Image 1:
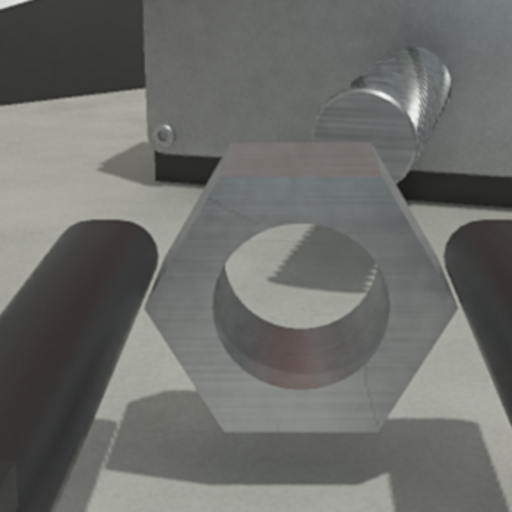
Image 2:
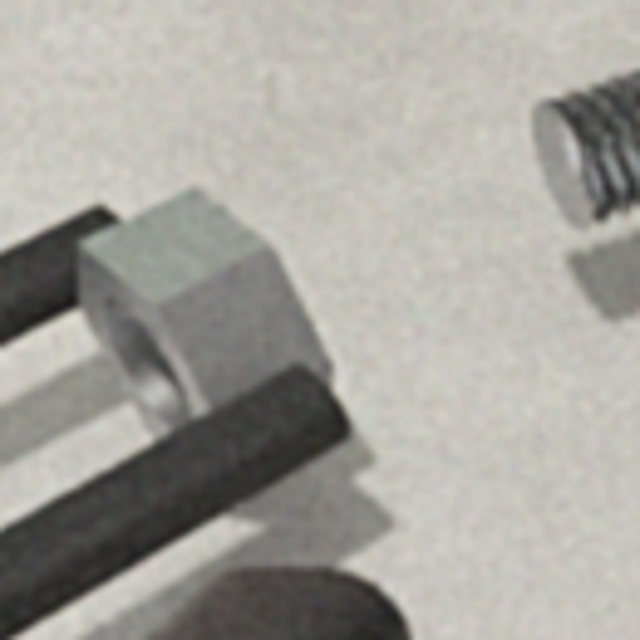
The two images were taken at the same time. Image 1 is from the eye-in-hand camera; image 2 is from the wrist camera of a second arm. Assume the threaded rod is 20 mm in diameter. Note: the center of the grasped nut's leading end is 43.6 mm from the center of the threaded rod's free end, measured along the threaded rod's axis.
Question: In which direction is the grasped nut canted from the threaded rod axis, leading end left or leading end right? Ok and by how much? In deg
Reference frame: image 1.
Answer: Left, 15 deg
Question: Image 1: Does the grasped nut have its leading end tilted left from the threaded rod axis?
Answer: Yes
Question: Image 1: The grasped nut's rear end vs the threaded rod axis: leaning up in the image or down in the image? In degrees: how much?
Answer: 0 deg
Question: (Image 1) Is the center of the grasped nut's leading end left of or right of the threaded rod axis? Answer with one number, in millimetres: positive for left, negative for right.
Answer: 0.0
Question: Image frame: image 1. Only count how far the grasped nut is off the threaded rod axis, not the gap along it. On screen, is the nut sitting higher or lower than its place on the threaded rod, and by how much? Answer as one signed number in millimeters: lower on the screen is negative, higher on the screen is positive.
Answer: -6.2 mm
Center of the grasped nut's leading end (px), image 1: [301, 256]
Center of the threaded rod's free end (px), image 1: [363, 142]
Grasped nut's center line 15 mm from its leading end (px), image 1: [301, 301]
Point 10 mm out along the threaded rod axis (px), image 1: [351, 155]
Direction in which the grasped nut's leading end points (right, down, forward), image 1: [0.00, -0.20, 0.98]
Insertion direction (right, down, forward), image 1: [0.25, -0.18, 0.95]
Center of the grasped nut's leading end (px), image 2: [261, 308]
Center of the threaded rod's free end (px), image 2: [556, 168]
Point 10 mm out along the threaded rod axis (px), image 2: [489, 191]
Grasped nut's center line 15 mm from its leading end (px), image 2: [162, 362]
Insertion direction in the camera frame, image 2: [0.87, -0.34, 0.36]
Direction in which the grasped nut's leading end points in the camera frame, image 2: [0.72, -0.47, 0.52]
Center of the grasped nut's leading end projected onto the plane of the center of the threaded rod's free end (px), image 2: [562, 203]
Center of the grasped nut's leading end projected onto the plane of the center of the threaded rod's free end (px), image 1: [362, 175]
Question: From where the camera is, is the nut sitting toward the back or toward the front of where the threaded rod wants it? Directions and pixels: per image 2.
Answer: back
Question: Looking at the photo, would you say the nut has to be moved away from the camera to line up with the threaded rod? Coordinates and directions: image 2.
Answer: No
